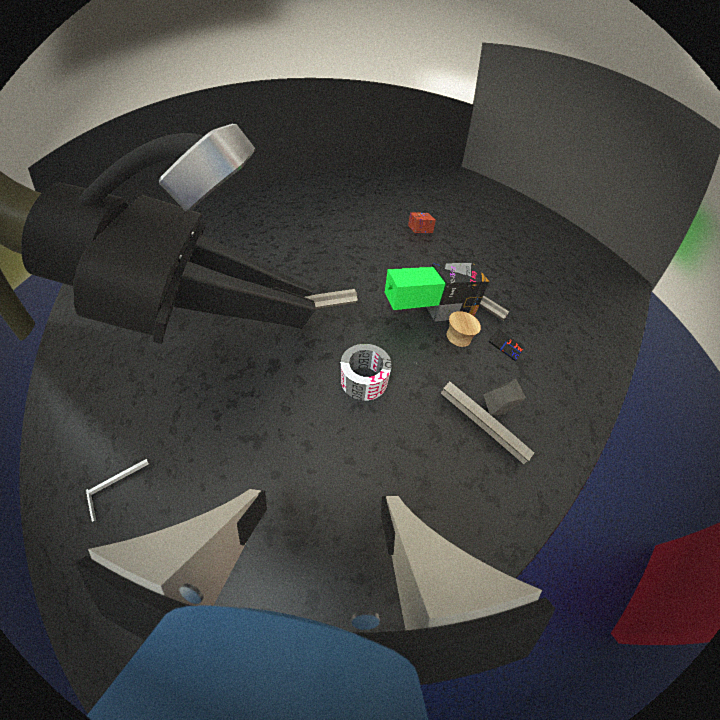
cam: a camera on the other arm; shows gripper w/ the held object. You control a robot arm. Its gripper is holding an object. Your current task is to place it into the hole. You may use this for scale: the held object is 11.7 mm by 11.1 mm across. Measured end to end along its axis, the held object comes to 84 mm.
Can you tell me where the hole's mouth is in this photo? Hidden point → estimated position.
(390, 289)
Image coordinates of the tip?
(356, 295)
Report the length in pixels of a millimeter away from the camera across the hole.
0.4
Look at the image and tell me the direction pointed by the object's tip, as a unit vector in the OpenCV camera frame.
[0.97, -0.18, 0.18]
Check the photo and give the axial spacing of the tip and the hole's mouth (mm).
30.0 mm
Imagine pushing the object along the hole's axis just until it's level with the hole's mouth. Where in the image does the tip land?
(390, 292)
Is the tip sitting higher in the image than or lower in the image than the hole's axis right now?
lower
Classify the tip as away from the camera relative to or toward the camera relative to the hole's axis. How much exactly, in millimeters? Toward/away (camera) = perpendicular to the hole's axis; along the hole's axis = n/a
Can't tell exactly from this view: probably between 7.0 mm toward and 5.0 mm away. A closer look or another angle would help.
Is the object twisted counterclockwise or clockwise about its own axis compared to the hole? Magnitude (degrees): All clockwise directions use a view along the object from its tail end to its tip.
Unclear from this view: somewhere between 12° clockwise and 21° counterclockwise. A closer look or another angle would help.
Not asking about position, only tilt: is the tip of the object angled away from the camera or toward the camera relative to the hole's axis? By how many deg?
0°
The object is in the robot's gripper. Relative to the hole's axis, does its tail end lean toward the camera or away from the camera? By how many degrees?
0°
